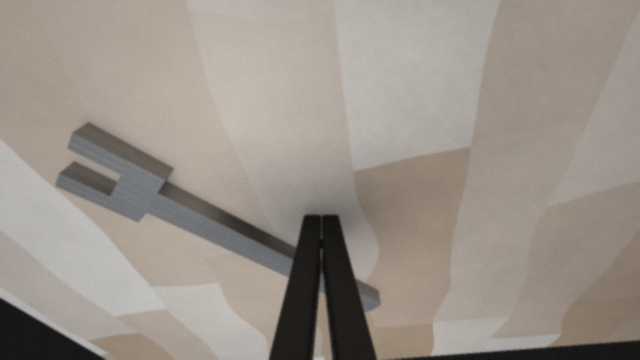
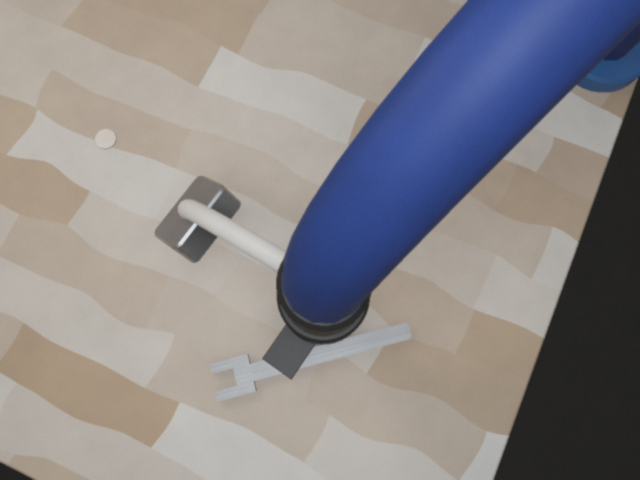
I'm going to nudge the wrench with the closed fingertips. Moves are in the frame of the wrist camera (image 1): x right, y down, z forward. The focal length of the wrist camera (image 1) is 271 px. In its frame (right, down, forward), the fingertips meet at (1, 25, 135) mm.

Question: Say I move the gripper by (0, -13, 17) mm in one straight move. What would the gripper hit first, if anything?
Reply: The table
